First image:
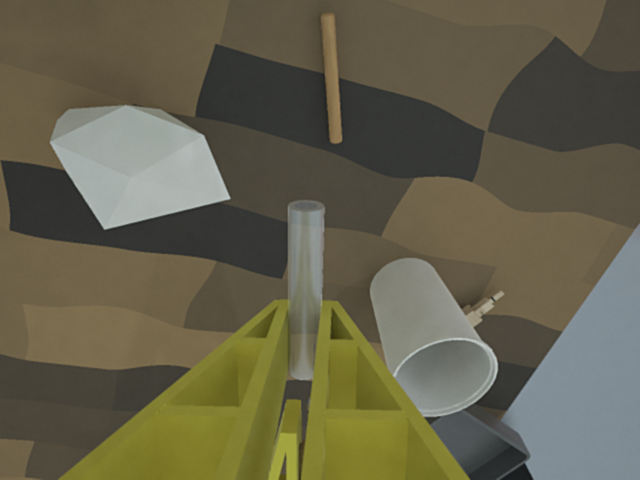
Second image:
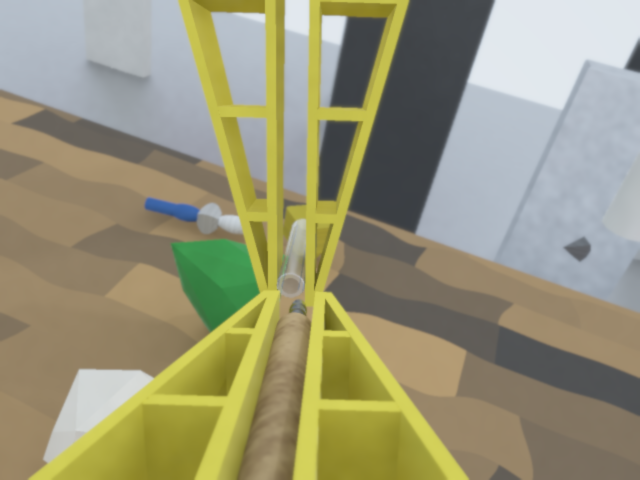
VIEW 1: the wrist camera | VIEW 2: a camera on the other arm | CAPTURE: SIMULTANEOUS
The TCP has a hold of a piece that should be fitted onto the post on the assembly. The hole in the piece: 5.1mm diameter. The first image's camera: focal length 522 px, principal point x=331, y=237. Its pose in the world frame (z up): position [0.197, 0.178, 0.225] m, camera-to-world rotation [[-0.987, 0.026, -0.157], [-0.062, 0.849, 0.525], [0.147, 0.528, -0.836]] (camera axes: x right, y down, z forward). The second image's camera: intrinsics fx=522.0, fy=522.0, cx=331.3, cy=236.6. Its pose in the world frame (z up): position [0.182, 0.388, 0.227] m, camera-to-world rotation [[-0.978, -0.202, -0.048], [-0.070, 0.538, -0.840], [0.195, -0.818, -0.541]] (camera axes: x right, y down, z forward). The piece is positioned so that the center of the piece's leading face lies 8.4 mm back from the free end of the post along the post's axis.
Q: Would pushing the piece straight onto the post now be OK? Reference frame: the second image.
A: No. Tilt the piece's back end 7° away from the camera, pivoting on its leading end. Shift the piece 3 mm right and 2 mm away from the camera. Then slide it straight on.
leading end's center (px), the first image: x=303, y=370
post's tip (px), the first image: x=316, y=396
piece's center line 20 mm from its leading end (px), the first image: x=304, y=298
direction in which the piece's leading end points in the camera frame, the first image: [-0.03, 0.93, 0.37]
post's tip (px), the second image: x=298, y=305
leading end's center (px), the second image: x=290, y=286
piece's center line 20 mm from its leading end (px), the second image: x=297, y=256
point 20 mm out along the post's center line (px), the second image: x=303, y=279
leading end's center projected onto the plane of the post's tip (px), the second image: x=287, y=297
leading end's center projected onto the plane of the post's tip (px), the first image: x=303, y=401

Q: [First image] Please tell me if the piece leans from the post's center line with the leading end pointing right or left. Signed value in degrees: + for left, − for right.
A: +1

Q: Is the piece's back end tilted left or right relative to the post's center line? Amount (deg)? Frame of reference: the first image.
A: 1° right
